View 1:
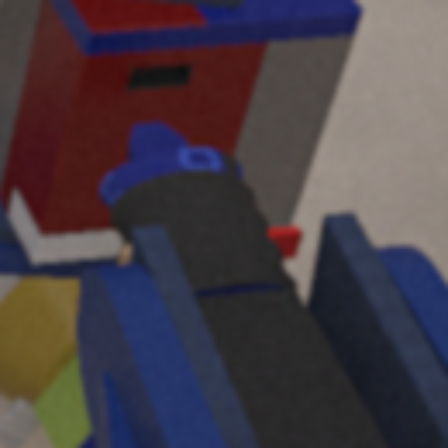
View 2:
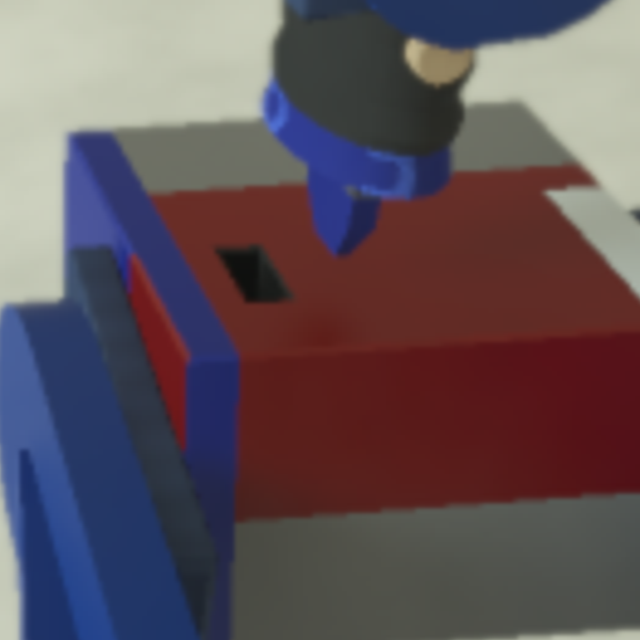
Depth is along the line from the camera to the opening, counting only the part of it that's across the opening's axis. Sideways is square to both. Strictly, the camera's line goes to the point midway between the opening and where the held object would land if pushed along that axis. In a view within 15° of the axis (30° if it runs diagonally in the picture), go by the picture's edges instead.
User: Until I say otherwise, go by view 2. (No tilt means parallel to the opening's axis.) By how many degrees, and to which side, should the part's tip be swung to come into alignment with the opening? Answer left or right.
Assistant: 7 degrees, right

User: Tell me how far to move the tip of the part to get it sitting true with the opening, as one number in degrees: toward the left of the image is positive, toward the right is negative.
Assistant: -7°

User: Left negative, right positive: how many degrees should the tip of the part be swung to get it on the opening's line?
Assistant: 7°

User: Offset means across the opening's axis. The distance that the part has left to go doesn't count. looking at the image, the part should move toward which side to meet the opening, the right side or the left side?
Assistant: the left side

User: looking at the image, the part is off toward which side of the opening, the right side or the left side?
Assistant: the right side

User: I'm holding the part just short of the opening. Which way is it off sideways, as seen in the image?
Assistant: Right.

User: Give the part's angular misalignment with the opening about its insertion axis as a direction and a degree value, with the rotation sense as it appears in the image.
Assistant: anticlockwise 7 deg

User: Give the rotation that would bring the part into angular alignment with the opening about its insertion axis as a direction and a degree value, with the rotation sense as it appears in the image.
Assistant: clockwise 7 deg

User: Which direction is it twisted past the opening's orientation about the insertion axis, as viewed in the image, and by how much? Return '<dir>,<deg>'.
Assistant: counterclockwise,7
